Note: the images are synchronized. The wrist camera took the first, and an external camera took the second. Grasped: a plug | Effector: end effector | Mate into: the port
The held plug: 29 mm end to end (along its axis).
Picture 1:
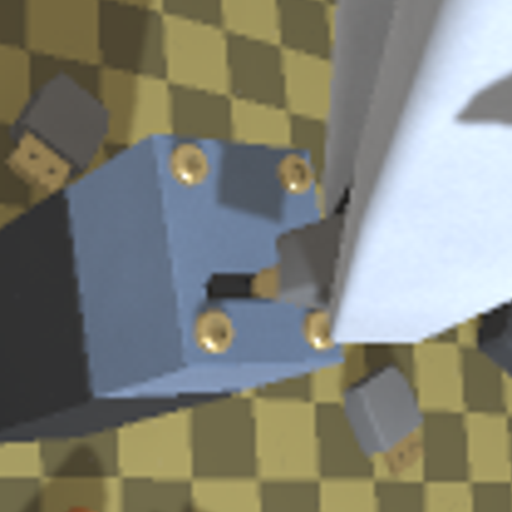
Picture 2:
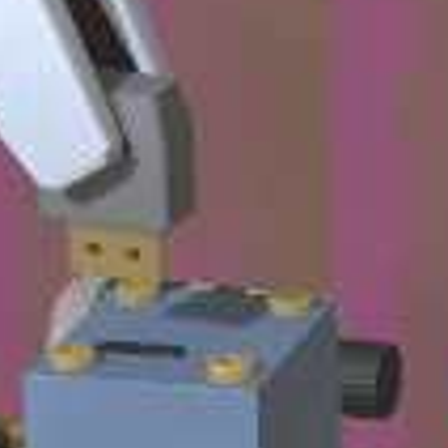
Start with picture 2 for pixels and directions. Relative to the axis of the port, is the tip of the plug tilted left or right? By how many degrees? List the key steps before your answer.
Tip at (122, 274)
20 mm back along its center line: (115, 139)
If it were straight, that would be at (115, 136)
The difference has a component of 0.6 px left
At about 7.22 px/mm, that's 0.6 / 7.22 = 0.1 mm
Its rear end leans asin(0.1 / 20) = 0° that way
=> 0°
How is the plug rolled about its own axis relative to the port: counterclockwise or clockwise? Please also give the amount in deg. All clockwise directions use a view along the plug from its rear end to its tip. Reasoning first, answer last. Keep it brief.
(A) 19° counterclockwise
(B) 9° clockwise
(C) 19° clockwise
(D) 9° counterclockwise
Across its tip, its midline runs from (78, 267) to (166, 280)
Matched to the port, that would run from (75, 270) to (169, 278)
So it's rolled about 9° clockwise
=> B
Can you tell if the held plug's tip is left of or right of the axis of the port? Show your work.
Tip at (122, 274), port at (139, 348)
Gap along the axis ≈ 12.1 mm
Pushed straight in, it lands at (126, 355)
Its miss has a component of 13.7 px left
Scale that way ≈ 7.06 px/mm
Offset = 13.7 / 7.06 = 1.9 mm
=> left
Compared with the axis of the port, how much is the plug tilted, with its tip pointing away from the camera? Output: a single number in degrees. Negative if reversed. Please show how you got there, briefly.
If it were straight, the plug would be seen about 71° from end-on
It's seen about 68° from end-on
Its rear end leans 71 - 68 = 3° closer to the camera, so its tip points farther from the camera
=> 3
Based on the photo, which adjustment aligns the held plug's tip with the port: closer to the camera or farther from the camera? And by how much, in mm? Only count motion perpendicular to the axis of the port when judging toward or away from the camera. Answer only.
farther, 2.7 mm
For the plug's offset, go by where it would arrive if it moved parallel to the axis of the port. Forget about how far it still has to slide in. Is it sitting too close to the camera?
Yes
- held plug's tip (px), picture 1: (285, 288)
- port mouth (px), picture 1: (239, 287)
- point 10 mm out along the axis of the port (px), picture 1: (278, 272)
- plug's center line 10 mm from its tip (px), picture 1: (329, 276)
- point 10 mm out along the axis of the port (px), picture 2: (136, 281)
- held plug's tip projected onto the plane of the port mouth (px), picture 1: (238, 306)
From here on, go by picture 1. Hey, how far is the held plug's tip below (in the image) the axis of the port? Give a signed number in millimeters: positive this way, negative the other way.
2.8
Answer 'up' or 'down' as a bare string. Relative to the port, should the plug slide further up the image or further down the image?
up
